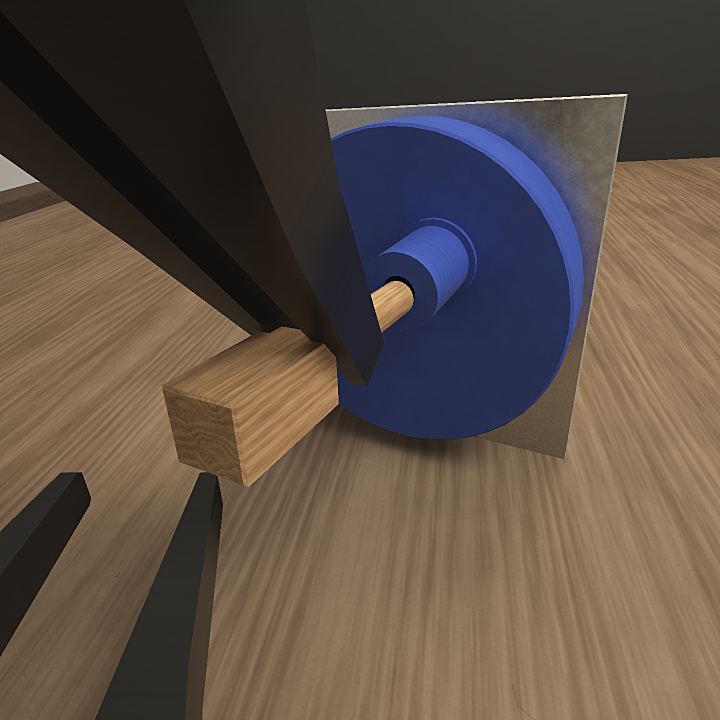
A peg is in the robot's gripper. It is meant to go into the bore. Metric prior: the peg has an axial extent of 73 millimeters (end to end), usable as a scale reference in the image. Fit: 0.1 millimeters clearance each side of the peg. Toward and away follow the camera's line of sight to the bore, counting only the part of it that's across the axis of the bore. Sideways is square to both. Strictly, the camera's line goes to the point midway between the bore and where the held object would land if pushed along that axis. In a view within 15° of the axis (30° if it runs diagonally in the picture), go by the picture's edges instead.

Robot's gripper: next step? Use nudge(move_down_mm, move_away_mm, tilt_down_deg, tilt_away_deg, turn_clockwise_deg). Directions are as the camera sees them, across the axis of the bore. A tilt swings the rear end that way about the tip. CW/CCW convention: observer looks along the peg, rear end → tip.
nudge(-0.9, -0.6, 3, 4, 0)
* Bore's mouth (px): [398, 292]
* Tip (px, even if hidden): [398, 297]
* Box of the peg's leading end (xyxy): [384, 282, 411, 311]
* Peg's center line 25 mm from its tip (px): [354, 328]
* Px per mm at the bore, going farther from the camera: 3.2
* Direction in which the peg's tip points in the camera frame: [0.47, -0.39, 0.79]
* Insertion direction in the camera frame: [0.47, -0.46, 0.75]
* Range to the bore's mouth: 13.6 cm
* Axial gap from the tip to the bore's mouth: 0.5 mm
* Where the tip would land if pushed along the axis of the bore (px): [398, 296]
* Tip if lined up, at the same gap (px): [397, 293]
